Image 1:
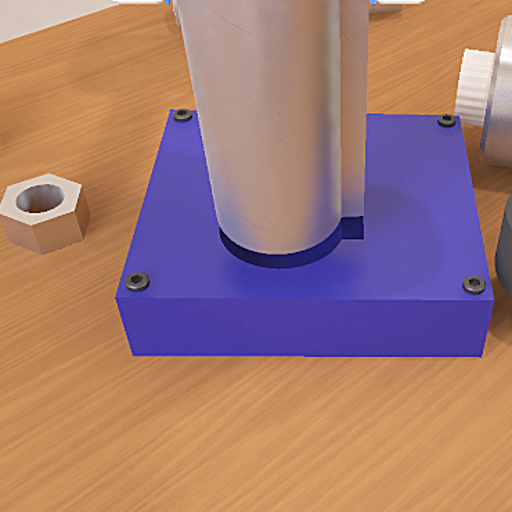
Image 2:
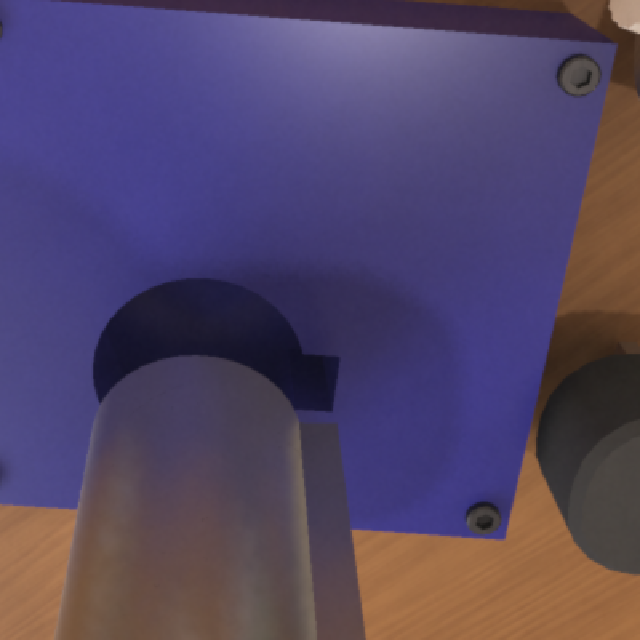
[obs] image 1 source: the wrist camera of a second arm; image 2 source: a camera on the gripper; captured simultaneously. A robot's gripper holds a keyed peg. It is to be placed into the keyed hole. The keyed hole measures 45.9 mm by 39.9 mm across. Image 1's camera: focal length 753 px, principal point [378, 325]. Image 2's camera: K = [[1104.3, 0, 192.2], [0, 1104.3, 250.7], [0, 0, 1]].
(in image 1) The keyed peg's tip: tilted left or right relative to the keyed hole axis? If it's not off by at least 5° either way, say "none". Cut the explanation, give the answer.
none
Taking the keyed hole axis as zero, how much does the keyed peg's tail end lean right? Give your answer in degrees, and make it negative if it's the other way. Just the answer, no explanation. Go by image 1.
-1.0
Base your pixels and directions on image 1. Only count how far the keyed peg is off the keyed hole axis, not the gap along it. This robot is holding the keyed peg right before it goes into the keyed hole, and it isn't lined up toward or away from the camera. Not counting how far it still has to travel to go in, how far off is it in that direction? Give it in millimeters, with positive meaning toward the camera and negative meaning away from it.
+7 mm
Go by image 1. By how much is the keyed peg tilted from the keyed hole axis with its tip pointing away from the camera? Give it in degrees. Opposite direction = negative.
5.2
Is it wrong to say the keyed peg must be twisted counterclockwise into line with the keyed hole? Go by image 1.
Yes
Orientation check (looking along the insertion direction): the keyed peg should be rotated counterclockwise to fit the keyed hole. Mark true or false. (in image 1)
False
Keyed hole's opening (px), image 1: [282, 226]
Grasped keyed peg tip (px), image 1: [280, 211]
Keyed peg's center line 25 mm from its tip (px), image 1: [274, 145]
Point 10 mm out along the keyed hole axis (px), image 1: [280, 201]
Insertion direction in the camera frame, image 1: [-0.04, 0.68, 0.73]
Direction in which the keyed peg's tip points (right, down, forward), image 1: [-0.03, 0.61, 0.79]
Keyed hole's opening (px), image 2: [198, 374]
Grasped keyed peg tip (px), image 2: [196, 438]
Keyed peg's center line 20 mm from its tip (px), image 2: [193, 514]
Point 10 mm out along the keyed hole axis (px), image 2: [197, 402]
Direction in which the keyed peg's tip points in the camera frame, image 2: [0.03, -0.48, 0.88]
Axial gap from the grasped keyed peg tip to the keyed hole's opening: 0.011 m
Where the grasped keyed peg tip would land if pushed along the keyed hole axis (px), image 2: [197, 405]
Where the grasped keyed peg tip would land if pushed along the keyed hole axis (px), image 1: [282, 240]
